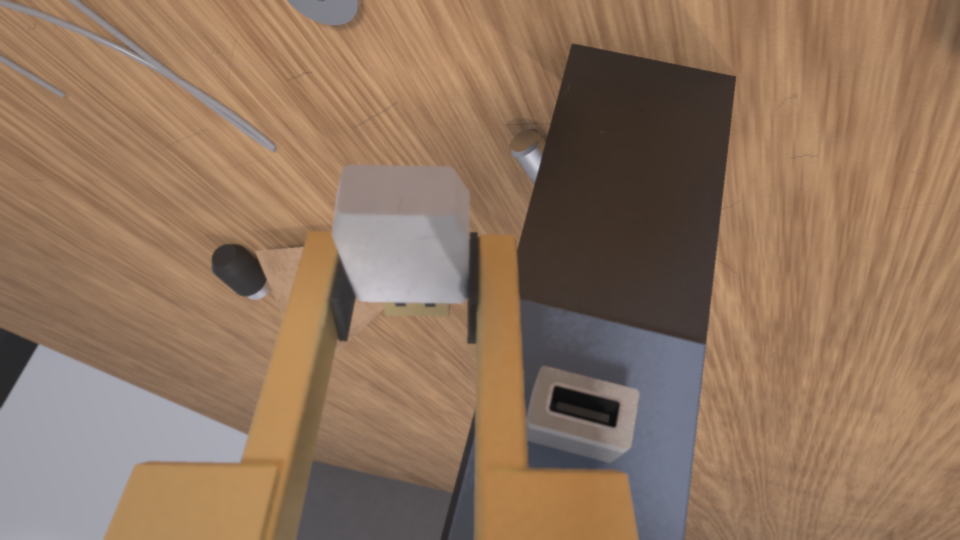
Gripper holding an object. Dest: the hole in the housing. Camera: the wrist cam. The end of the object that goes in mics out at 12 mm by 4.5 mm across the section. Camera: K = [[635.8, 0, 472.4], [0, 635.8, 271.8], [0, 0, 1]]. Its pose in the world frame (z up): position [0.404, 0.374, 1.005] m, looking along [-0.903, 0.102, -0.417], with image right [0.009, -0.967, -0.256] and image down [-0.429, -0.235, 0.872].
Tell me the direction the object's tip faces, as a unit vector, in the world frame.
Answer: [-1.00, 0.00, 0.00]
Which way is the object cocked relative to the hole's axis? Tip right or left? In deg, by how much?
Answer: 0°
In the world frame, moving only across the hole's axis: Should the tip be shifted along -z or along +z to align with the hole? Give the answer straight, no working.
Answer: +z
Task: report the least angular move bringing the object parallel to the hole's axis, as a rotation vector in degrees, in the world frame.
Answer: [0, 0, 0]
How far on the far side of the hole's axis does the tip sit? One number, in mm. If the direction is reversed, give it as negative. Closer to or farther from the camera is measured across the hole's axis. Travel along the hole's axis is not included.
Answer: 12.1
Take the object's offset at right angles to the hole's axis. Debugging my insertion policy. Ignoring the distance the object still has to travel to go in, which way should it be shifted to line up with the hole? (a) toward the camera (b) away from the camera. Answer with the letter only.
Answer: a
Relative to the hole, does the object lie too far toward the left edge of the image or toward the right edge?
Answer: It lies too far toward the left edge.
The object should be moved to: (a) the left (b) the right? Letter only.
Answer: b
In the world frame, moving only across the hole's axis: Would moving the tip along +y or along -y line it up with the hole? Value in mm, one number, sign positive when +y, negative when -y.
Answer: -34.3
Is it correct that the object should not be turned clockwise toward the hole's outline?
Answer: No
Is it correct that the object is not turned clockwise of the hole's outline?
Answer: Yes
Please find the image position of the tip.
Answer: [418, 305]
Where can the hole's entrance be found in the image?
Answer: [584, 406]
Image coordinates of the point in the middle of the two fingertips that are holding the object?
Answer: [413, 251]
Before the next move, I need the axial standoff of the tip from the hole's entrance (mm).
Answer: 6.0
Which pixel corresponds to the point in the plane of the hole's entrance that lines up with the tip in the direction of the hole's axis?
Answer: [420, 316]
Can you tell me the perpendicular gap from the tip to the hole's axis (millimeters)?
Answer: 35.5
